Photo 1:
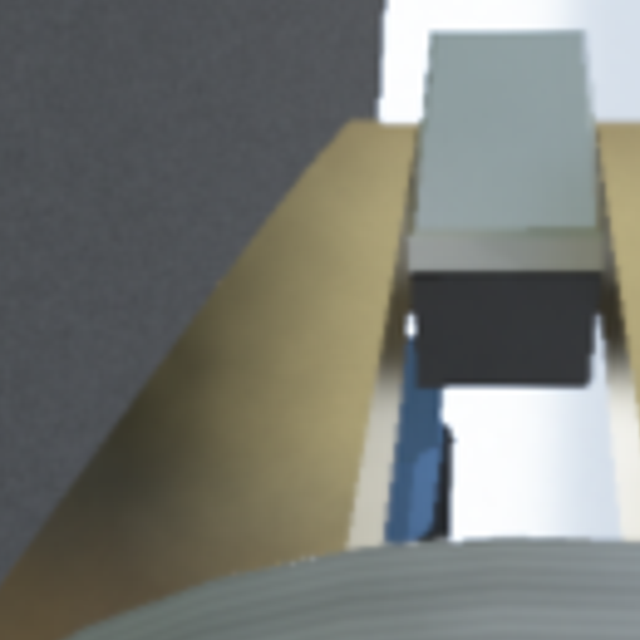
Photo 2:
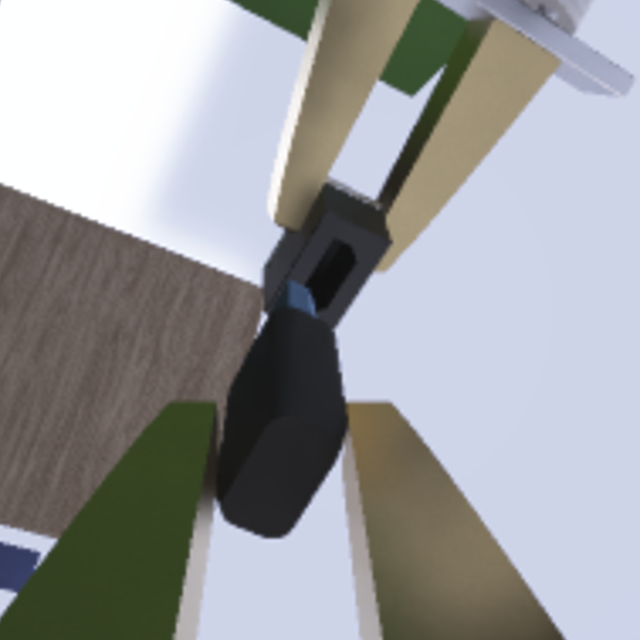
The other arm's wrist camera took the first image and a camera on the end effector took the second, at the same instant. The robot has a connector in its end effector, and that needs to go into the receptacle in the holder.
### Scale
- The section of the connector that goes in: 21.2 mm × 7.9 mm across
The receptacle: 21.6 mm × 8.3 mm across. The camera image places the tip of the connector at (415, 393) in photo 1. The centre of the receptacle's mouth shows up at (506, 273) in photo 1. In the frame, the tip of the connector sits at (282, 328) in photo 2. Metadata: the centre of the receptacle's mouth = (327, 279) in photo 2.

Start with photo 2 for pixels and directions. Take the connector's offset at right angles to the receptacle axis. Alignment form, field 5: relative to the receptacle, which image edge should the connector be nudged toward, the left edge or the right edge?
Right edge
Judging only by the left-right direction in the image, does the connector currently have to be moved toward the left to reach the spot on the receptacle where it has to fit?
No
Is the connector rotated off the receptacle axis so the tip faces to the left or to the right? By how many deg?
Right, 1°
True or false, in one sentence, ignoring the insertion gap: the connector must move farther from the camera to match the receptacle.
True, it must move farther from the camera.
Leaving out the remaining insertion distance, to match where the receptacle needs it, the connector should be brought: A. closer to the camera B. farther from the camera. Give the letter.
B
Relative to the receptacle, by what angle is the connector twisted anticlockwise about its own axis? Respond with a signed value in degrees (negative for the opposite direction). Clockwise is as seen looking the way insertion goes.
0
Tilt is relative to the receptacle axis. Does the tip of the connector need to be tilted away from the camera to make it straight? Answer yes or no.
no
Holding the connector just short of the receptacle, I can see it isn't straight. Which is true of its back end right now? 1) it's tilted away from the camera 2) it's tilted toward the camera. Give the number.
2
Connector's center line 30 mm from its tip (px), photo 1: (400, 537)
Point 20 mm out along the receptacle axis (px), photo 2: (333, 323)
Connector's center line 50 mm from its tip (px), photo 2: (280, 458)
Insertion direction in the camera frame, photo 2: [-0.10, -0.53, 0.84]
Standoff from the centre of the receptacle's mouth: 0.0270 m
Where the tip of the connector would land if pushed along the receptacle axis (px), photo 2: (279, 266)
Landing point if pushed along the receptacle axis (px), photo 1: (406, 259)
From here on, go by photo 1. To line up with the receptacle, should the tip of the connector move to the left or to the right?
Right
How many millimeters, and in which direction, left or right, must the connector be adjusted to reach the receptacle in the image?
11.8 mm, right
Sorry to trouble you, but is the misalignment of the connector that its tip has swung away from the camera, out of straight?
Yes
